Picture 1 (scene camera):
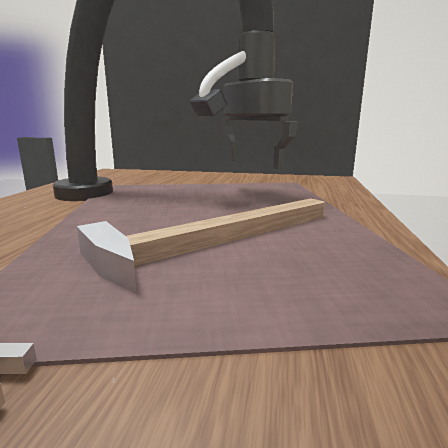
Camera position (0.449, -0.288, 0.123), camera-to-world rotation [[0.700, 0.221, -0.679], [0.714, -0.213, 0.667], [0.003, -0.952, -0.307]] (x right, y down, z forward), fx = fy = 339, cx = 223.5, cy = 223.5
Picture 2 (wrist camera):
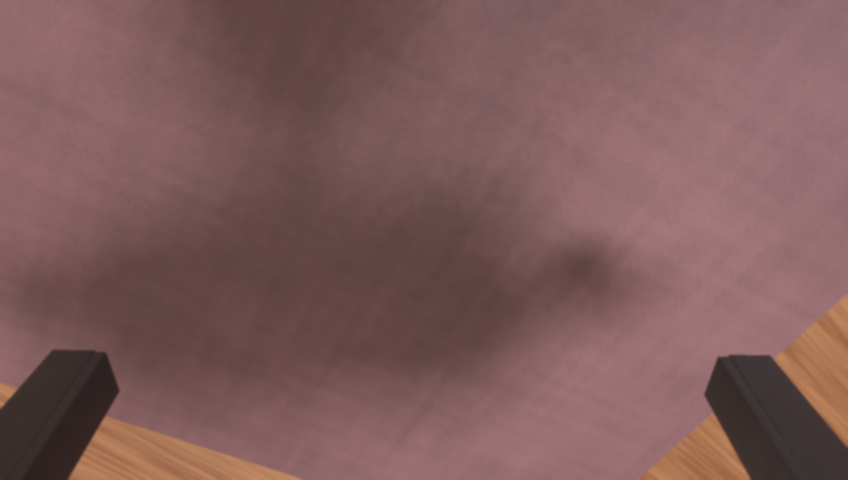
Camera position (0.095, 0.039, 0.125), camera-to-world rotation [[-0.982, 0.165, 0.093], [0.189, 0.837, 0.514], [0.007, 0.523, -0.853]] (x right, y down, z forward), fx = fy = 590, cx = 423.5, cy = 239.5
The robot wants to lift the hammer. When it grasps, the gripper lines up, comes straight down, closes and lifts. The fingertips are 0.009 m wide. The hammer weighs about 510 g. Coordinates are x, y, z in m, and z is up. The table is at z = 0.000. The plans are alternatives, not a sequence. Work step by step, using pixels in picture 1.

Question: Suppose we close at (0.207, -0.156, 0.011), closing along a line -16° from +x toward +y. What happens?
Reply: Open fingertips: (121, 235) and (152, 277)
Their height above the table: 0.011 m
Way in: clear.
The fingers overlap it by 0.009 m from their tips.
Width at the pads: 0.024 m
Once gripped, the pads press on it about 5° from head-on.
Weight: about 510 g
Center of mass: (130, 246), 0.002 m horizontally from the middle of where it's gripped
The pads can hold that.
Answer: It's held firmly, and lifts cleanly.

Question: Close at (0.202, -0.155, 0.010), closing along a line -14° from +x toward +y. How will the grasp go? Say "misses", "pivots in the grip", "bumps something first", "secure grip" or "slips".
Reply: Open fingertips: (117, 235) and (151, 276)
Their height above the table: 0.010 m
Way in: clear.
The fingers overlap it by 0.017 m from their tips.
Width at the pads: 0.024 m
Once gripped, the pads press on it head-on.
Weight: about 510 g
Center of mass: (130, 246), 0.007 m horizontally from the middle of where it's gripped
The pads can hold that.
Answer: secure grip

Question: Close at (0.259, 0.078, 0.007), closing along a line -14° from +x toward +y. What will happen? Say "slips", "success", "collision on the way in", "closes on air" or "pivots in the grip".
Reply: Open fingertips: (300, 206) and (365, 227)
Their height above the table: 0.007 m
Way in: clear.
The fingers overlap it by 0.013 m from their tips.
Width at the pads: 0.023 m
Once gripped, the pads press on it head-on.
Weight: about 510 g
Center of mass: (130, 246), 0.240 m horizontally from the middle of where it's gripped
That's more twist than the pads can resist.
Answer: pivots in the grip

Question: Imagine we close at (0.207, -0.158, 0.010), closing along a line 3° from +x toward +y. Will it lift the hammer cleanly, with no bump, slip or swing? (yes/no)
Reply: Open fingertips: (102, 240) and (170, 273)
Their height above the table: 0.010 m
Way in: a finger hits the hammer at (96, 225).
Answer: no

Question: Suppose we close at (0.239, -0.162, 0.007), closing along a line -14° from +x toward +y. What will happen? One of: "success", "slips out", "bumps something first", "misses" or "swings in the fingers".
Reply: Open fingertips: (130, 250) and (175, 302)
Their height above the table: 0.007 m
Way in: a finger hits the hammer at (134, 236).
Answer: bumps something first
